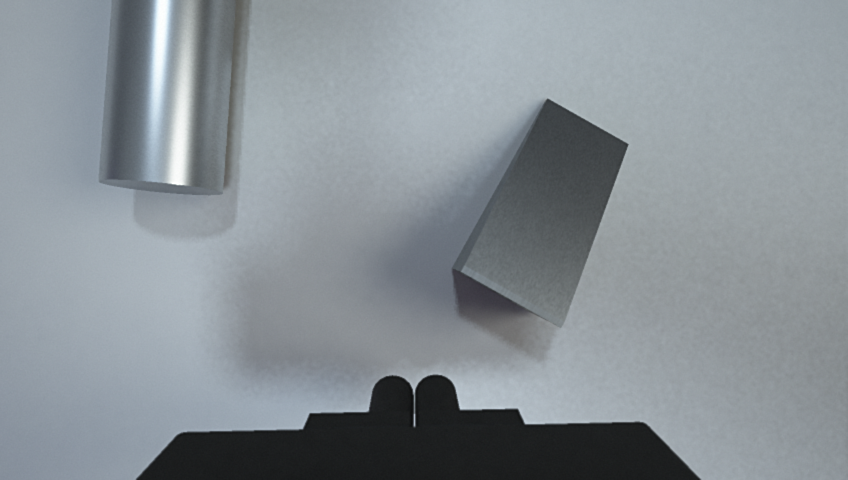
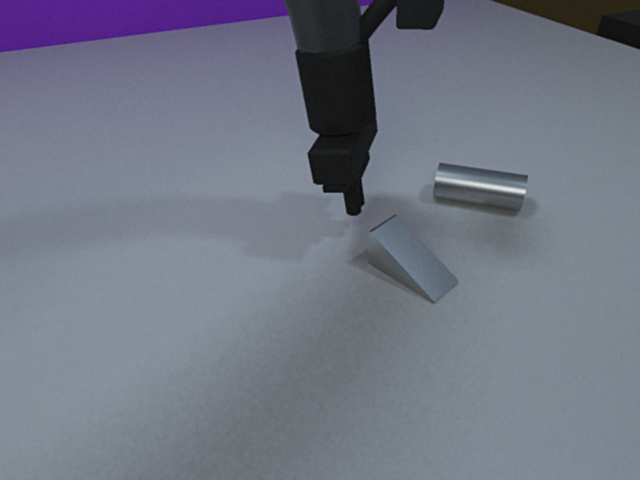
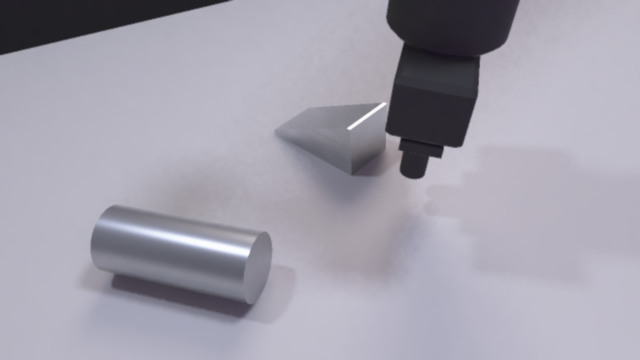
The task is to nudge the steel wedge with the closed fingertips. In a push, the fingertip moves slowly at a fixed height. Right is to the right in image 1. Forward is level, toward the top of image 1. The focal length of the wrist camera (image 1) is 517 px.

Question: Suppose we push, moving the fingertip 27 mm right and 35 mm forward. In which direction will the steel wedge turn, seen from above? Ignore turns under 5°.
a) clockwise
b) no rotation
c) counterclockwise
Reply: b

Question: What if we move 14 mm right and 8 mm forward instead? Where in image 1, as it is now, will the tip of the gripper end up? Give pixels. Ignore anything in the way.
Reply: [461, 368]

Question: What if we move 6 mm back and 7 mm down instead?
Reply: [414, 409]
